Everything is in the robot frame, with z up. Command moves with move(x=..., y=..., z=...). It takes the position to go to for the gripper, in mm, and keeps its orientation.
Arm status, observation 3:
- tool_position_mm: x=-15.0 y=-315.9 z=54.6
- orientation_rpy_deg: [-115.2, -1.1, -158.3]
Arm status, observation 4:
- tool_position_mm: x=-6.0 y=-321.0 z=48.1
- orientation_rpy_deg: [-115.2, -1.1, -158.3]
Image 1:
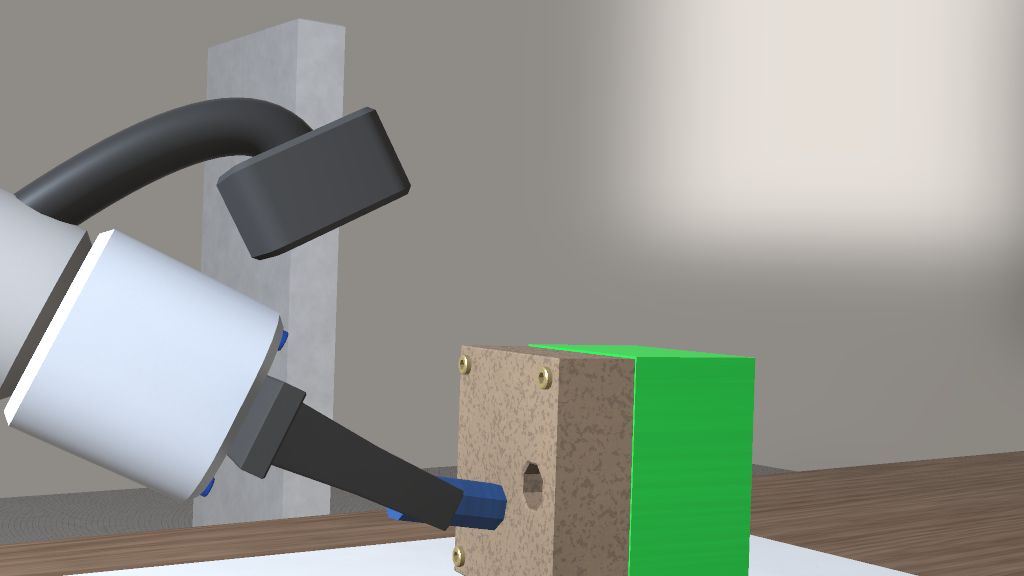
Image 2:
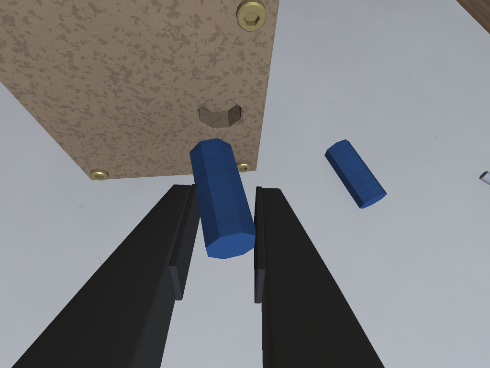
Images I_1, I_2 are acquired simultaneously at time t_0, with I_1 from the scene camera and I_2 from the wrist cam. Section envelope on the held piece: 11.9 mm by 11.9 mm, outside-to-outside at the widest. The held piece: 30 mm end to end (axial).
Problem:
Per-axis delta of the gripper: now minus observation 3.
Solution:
x=9.0 y=-5.1 z=-6.5

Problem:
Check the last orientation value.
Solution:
[-115.2, -1.1, -158.3]
